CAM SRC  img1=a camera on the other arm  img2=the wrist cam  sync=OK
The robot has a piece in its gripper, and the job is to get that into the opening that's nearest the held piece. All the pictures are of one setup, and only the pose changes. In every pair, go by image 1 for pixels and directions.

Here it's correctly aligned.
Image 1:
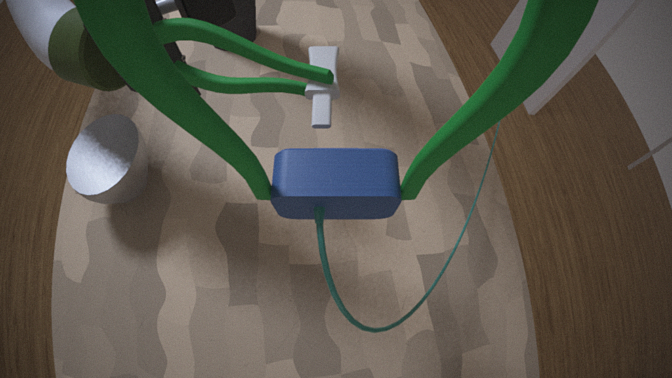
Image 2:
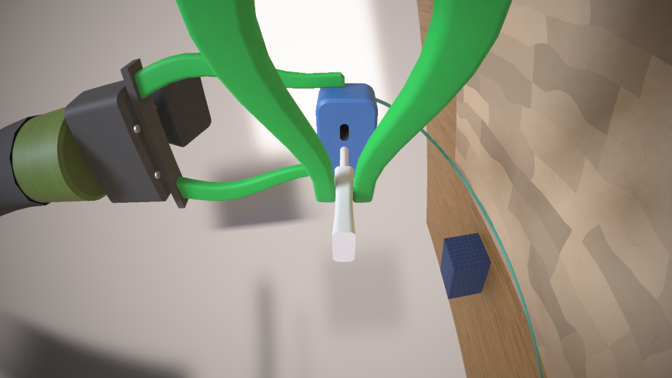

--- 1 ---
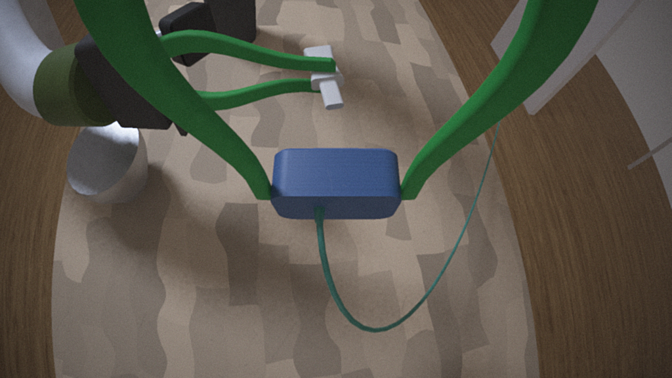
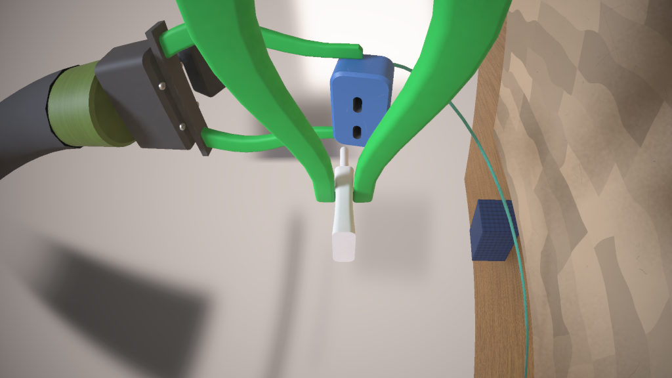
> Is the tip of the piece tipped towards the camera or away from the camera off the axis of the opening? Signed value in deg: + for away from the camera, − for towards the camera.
-11
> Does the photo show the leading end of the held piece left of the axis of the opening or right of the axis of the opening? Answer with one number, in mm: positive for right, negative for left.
+6.0
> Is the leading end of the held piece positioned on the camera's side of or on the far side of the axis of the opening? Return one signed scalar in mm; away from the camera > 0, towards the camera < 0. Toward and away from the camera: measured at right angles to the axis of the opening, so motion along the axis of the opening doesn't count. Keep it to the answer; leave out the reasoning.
-1.6
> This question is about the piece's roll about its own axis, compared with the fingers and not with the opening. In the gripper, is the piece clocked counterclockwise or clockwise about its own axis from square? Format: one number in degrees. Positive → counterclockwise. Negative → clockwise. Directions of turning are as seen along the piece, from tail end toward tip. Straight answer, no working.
0
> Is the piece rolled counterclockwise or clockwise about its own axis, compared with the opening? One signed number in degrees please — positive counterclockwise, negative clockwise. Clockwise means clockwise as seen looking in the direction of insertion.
0

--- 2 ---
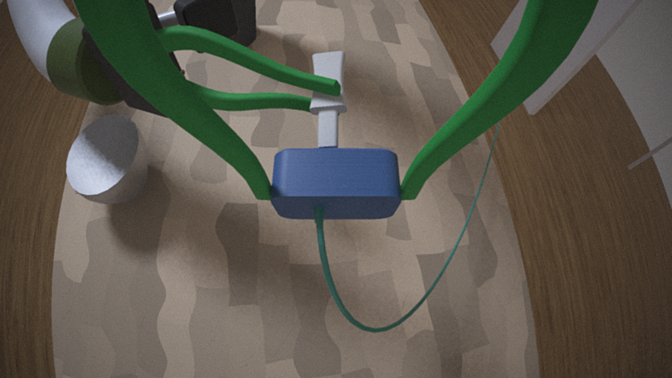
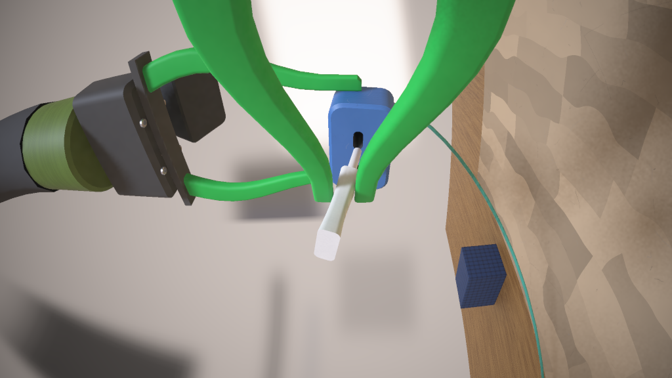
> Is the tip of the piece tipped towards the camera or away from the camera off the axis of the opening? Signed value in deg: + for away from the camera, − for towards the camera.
+7
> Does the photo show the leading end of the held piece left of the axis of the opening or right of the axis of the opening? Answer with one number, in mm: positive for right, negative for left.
+3.1
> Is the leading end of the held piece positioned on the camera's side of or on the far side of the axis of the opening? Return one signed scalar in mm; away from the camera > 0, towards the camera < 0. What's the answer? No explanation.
-0.3
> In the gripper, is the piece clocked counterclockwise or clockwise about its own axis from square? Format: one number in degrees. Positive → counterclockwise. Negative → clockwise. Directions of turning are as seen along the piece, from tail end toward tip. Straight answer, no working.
-9
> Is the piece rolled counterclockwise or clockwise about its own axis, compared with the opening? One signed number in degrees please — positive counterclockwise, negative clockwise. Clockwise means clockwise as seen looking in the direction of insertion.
-9
